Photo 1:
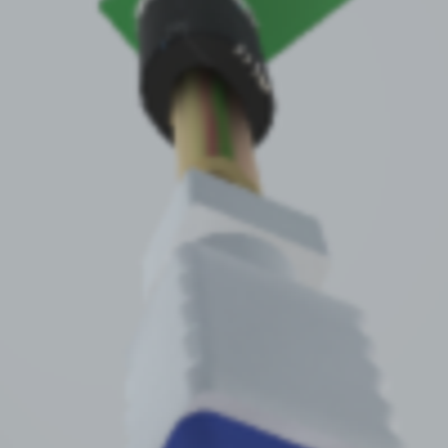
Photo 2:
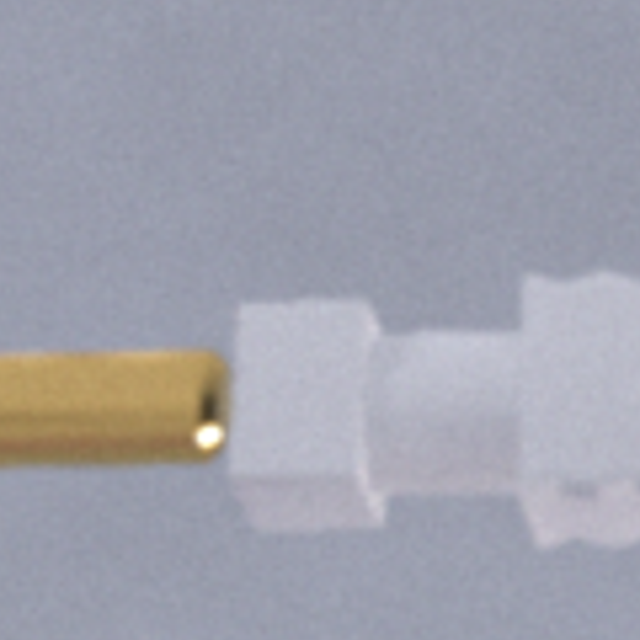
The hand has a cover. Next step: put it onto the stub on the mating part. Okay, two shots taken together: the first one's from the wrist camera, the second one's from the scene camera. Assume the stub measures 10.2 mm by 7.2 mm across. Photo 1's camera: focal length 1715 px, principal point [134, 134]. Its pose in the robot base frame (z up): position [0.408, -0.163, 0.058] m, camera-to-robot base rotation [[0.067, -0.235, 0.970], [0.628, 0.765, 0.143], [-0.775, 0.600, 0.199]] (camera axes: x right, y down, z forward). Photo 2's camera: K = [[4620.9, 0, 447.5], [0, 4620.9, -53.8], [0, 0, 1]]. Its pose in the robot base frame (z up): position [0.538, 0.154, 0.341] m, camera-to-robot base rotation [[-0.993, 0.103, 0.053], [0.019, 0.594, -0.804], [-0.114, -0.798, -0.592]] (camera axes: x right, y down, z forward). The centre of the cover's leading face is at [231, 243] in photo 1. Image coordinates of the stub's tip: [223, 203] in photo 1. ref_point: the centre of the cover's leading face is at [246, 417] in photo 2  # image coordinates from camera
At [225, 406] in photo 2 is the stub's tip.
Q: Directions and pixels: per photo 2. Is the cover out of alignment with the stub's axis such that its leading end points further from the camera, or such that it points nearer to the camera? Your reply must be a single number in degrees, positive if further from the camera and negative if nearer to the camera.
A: 0.0
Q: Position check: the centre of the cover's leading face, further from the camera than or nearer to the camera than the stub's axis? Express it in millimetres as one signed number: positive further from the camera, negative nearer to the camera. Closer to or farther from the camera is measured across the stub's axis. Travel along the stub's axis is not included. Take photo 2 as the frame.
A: -3.5
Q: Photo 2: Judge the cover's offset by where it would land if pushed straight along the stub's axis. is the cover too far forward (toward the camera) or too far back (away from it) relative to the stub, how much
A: too far forward, 3.5 mm
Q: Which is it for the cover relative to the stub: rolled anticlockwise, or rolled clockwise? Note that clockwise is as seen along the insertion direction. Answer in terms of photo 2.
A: anticlockwise
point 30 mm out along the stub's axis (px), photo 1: [241, 325]
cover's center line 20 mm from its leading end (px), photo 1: [243, 325]
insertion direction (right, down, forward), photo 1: [0.00, -0.32, 0.95]
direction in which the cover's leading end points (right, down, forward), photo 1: [0.00, -0.32, 0.95]
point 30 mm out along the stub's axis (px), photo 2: [591, 398]
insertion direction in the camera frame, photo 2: [-0.99, 0.04, 0.14]
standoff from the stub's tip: 2.4 mm
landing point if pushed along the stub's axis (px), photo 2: [216, 418]
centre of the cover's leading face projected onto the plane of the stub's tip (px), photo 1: [229, 235]
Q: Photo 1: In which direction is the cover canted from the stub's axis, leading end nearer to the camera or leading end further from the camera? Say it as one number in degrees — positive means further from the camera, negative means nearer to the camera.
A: 0.0
